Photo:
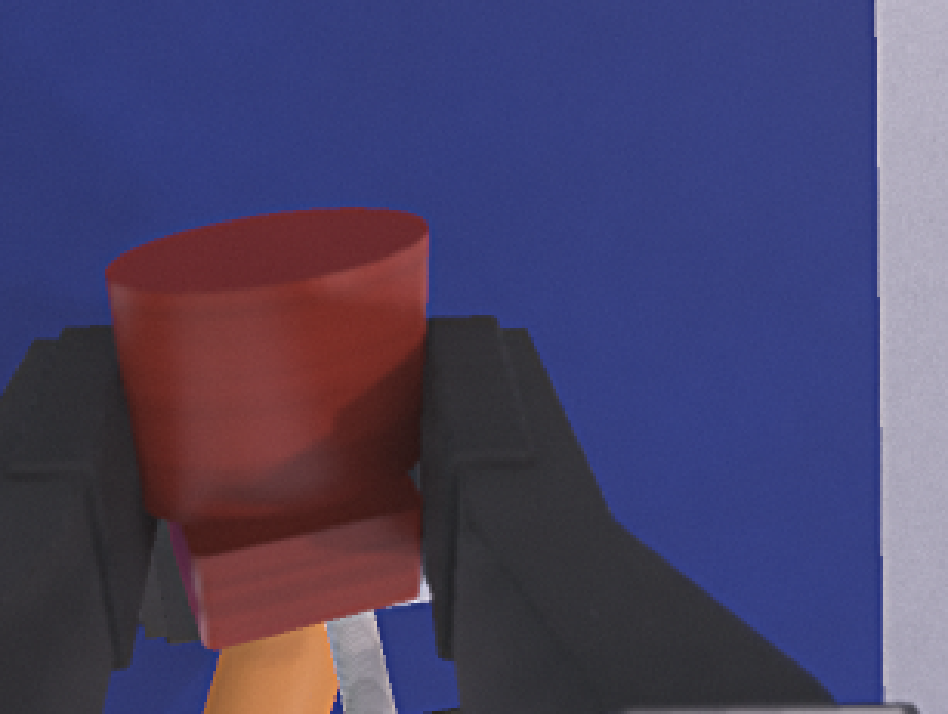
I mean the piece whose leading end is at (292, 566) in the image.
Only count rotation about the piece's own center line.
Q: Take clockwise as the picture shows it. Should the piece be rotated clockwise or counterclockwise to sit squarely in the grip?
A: clockwise
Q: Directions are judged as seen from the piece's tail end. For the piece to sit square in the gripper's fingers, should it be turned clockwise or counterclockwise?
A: clockwise
